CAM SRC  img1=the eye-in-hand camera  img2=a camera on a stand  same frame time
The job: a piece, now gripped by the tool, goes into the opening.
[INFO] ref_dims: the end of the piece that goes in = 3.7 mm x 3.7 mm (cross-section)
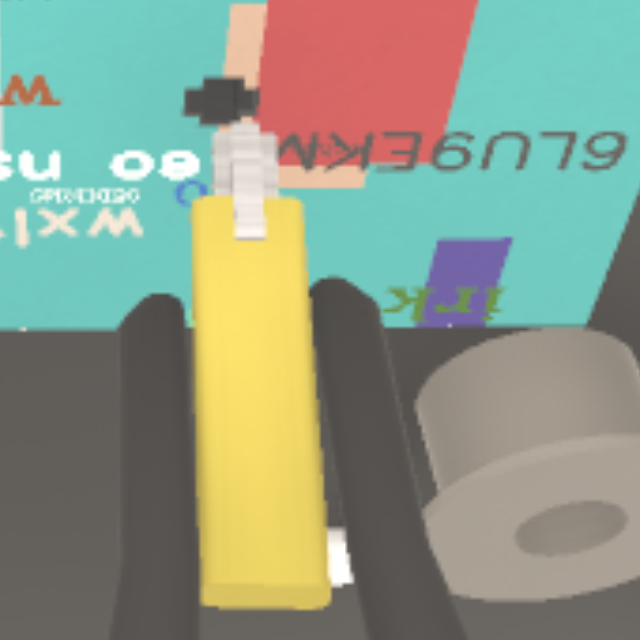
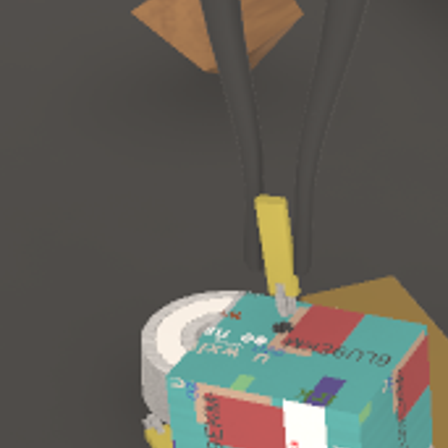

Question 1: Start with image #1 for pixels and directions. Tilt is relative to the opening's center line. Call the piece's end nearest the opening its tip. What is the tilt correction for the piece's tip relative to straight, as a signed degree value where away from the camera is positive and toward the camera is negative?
+3°

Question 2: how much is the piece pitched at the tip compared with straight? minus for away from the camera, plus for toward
+3°

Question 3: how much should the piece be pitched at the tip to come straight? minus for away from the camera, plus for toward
-3°

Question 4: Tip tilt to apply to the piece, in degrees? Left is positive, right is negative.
+3°

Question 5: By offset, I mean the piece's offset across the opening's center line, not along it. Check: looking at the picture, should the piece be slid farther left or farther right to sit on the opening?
Farther left

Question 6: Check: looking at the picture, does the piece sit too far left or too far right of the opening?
Too far right

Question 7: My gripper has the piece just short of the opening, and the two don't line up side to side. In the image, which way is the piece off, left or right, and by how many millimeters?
Right, 1.1 mm
